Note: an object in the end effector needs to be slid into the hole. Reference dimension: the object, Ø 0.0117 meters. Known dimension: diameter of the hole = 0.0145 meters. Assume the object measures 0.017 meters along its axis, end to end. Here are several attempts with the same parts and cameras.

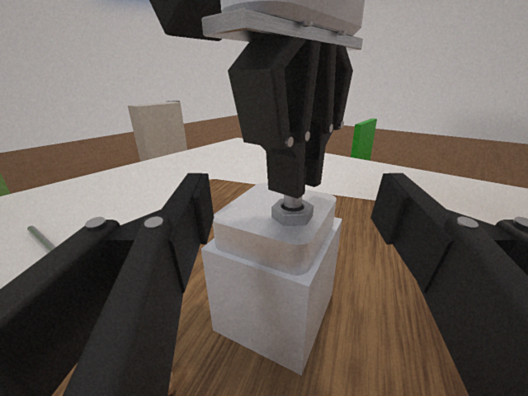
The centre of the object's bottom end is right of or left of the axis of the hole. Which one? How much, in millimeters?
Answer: 0 mm
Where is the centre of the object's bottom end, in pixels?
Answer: (292, 203)
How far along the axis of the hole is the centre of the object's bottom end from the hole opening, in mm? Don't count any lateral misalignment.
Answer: 1 mm

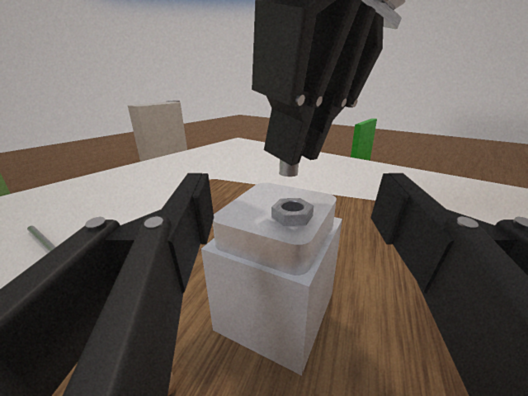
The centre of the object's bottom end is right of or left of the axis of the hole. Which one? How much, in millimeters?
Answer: 3 mm left
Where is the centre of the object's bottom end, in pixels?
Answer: (288, 174)
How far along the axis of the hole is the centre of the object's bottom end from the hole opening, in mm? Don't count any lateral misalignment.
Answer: 21 mm

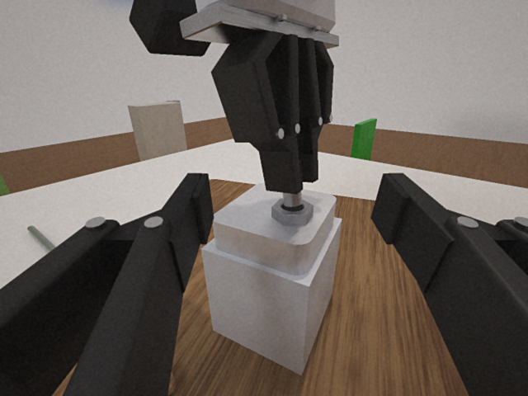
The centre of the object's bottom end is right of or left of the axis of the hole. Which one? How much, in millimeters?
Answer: 0 mm
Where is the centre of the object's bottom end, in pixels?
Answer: (292, 203)
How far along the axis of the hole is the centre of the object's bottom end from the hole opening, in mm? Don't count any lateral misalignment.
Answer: 3 mm

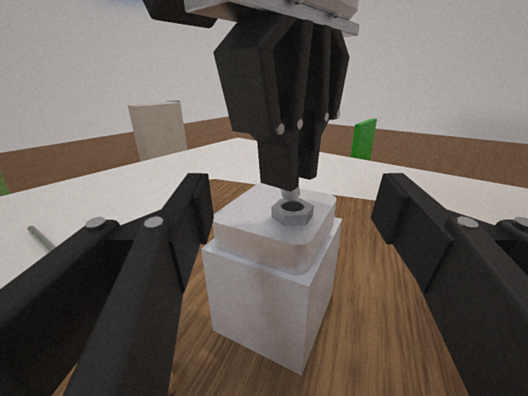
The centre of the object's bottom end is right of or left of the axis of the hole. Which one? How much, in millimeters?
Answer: 1 mm left
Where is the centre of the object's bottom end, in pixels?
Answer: (290, 193)
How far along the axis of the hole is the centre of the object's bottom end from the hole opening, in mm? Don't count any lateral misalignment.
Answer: 9 mm

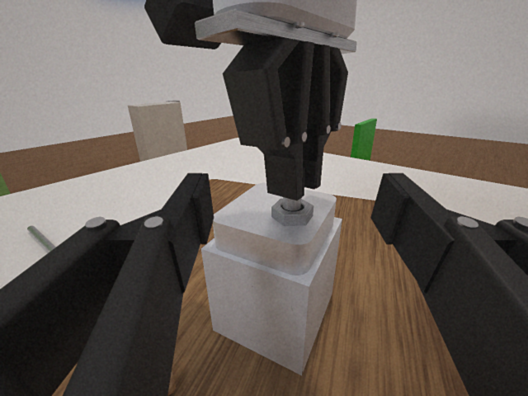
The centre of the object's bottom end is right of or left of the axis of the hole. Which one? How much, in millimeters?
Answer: 1 mm left
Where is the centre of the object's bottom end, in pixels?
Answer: (291, 206)
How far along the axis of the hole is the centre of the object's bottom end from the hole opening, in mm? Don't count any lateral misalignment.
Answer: 0 mm

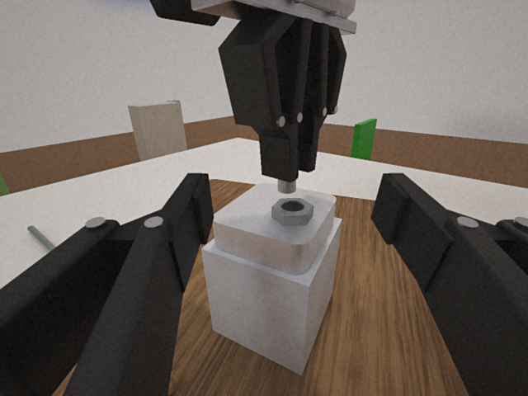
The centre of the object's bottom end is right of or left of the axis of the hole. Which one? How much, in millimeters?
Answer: 4 mm left
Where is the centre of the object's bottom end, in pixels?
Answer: (286, 190)
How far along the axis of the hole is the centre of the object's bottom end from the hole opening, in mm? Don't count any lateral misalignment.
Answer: 10 mm

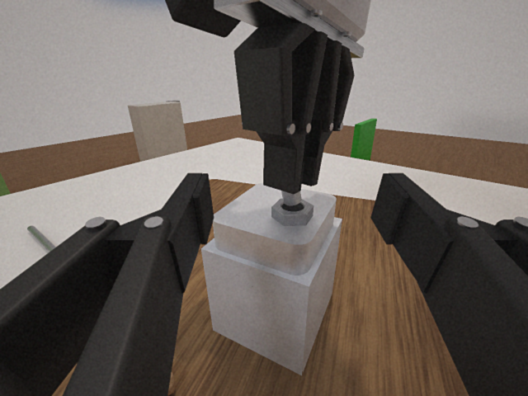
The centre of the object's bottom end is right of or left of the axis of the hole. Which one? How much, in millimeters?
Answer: 0 mm
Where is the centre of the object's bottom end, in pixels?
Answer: (292, 199)
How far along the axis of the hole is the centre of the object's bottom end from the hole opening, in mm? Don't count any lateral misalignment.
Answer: 5 mm
